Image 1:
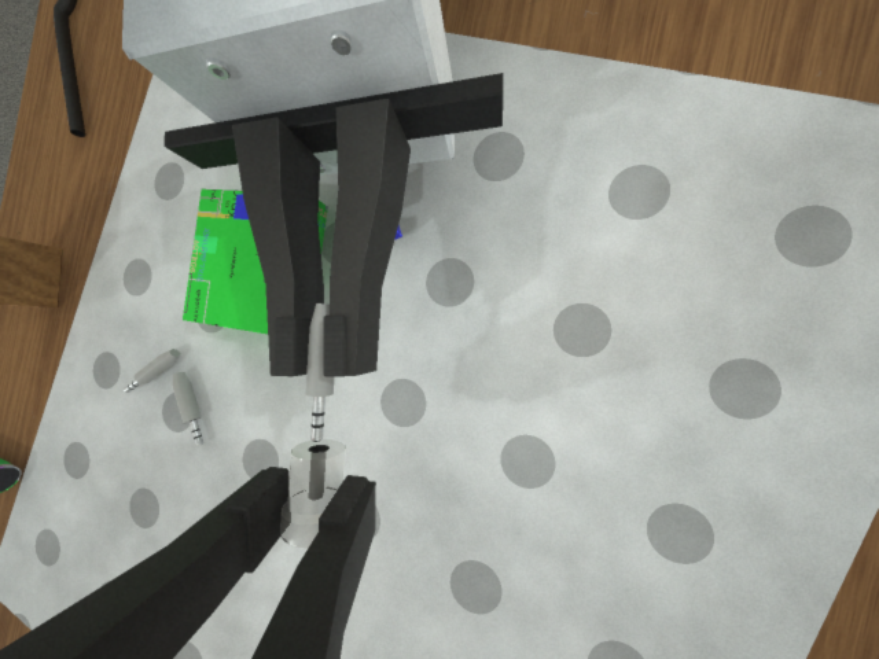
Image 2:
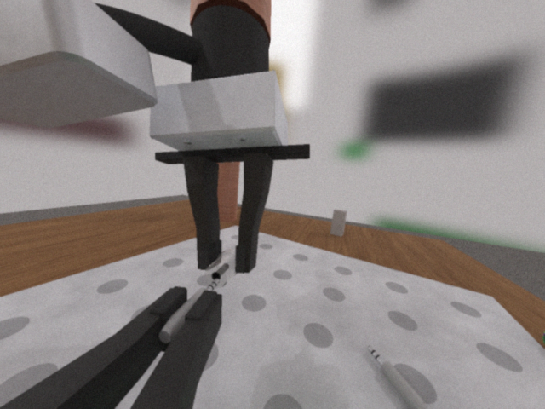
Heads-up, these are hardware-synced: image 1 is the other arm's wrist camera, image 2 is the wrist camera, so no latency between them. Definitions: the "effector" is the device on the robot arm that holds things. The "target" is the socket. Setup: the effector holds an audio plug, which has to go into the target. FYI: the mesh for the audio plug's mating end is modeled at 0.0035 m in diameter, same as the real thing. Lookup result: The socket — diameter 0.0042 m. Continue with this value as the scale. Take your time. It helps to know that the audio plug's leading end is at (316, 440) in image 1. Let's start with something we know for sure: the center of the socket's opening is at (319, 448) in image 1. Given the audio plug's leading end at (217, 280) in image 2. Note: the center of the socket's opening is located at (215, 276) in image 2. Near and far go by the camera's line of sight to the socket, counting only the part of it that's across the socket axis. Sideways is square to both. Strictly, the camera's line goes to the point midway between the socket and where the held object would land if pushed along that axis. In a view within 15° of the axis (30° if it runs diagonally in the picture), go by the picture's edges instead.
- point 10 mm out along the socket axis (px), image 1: (321, 414)
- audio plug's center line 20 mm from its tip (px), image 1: (321, 373)
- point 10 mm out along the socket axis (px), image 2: (206, 285)
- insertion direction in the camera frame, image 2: [0.20, -0.12, 0.97]
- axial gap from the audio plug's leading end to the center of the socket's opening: 1.7 mm
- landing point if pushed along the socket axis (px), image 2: (218, 279)
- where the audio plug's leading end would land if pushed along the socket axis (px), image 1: (316, 445)
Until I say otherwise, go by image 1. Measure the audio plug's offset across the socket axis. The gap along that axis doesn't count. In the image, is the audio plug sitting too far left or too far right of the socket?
Left
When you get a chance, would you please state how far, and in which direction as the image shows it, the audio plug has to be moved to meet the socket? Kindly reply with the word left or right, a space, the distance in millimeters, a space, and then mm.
right 0.8 mm
